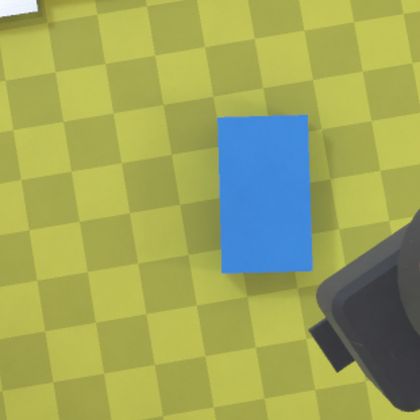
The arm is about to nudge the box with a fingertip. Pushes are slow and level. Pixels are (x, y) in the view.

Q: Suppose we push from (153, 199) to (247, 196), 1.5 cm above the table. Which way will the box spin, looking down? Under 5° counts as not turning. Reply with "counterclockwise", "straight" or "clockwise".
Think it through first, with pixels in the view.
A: In the view, it goes mostly right.
The center of mass is at (264, 194).
The push's line passes through the center of mass.
Pushing right, through the center of mass, slides it with almost no turn.
Answer: straight
